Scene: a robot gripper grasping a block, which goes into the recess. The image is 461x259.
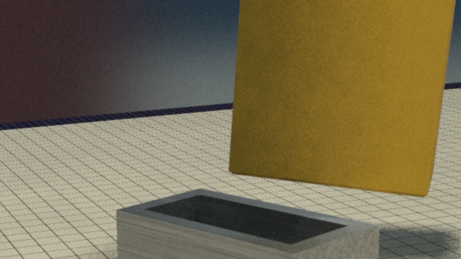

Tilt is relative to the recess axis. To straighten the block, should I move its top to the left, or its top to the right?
Top to the left

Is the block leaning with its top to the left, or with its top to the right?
Top to the right

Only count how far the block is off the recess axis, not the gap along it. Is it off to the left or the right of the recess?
right

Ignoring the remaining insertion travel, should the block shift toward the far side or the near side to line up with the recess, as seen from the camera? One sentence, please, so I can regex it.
It should shift toward the near side.

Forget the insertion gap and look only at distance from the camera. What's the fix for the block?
Move it toward the camera.

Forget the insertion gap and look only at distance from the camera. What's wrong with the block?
Too far from the camera.

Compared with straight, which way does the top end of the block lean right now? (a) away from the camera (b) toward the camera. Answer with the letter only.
b
